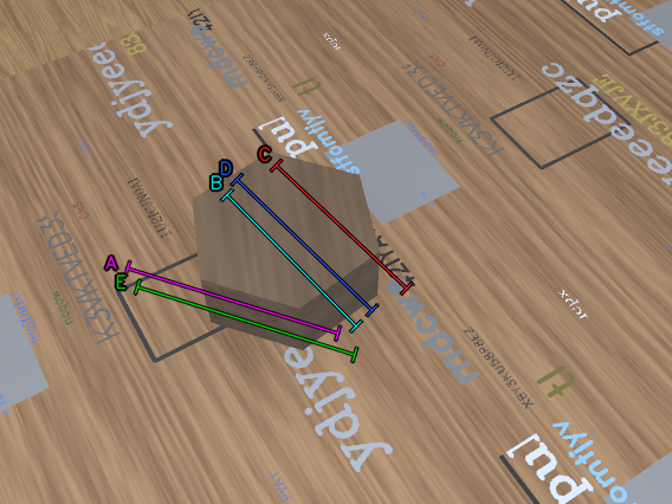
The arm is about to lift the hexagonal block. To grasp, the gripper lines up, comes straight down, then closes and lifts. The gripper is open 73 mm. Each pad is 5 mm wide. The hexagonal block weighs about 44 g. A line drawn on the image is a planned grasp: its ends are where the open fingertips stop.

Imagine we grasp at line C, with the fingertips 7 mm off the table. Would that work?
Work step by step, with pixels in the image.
Open fingertips: (276, 165) and (406, 288)
Way in: clear.
The fingers overlap it by 19 mm from their tips.
They meet a corner or a slope.
That's too steep for friction to hold.
Answer: No
